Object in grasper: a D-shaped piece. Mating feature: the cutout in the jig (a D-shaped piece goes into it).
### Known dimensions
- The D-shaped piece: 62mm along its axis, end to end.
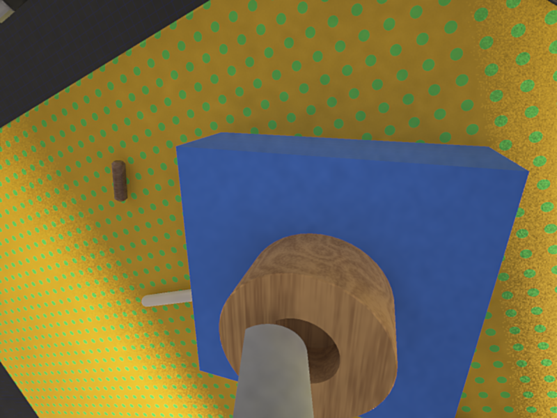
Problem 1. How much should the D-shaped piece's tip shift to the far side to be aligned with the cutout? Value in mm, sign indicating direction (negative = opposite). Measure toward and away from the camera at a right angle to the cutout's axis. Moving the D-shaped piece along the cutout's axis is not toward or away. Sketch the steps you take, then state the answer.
Leading end at (268, 355), cutout at (299, 352)
Gap along the axis ≈ 11.3 mm
Pushed straight in, it lands at (275, 337)
Its miss has a component of 4.1 px to the near side
Scale that way ≈ 1.57 px/mm
Offset = 4.1 / 1.57 = 2.6 mm
Answer: 2.6
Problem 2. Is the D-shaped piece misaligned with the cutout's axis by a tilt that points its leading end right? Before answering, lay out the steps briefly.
Leading end at (268, 355)
20 mm back along its center line: (266, 396)
If it were straight, that would be at (251, 394)
The difference has a component of 14.5 px right
At about 2.65 px/mm, that's 14.5 / 2.65 = 5.5 mm
Its back end leans asin(5.5 / 20) = 16° that way, so its leading end points left
Answer: No
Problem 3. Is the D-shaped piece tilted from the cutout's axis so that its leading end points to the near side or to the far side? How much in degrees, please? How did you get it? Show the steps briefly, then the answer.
If it were straight, the D-shaped piece would be seen about 49° from end-on
It's seen about 45° from end-on
Its back end leans 49 - 45 = 4° to the near side, so its leading end points to the far side
Answer: 4° to the far side
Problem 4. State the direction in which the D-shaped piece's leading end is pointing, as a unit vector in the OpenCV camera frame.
[0.02, -0.35, 0.94]
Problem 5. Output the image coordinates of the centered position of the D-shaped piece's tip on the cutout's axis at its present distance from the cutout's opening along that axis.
(293, 371)
